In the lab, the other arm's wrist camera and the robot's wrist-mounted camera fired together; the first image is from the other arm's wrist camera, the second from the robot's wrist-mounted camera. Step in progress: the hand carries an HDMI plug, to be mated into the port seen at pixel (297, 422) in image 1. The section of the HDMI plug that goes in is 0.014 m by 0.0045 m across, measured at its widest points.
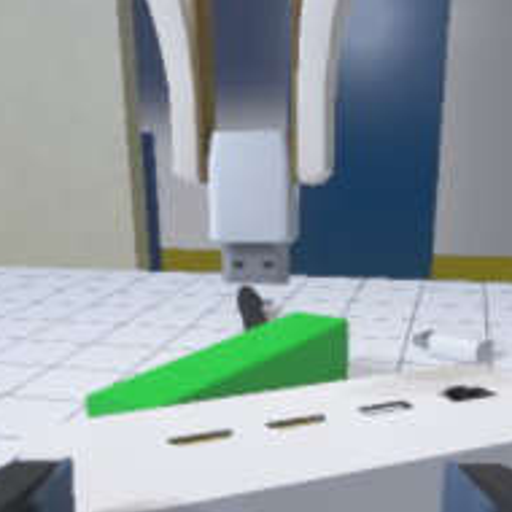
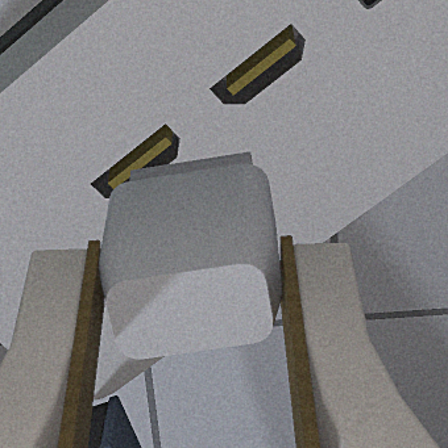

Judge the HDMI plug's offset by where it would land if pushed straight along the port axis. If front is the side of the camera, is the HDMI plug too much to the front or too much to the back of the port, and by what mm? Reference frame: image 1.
Too much to the back, 1.9 mm.
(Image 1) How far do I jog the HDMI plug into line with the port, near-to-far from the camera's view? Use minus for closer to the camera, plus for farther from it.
-1.9 mm
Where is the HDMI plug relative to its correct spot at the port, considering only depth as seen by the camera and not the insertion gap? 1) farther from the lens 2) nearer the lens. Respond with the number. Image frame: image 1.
1
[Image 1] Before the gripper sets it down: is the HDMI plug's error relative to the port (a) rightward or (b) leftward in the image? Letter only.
b
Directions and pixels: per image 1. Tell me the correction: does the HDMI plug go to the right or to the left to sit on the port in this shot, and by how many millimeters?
To the right, 9.0 millimeters
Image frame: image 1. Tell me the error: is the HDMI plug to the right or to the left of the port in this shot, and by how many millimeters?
To the left, 9.0 millimeters
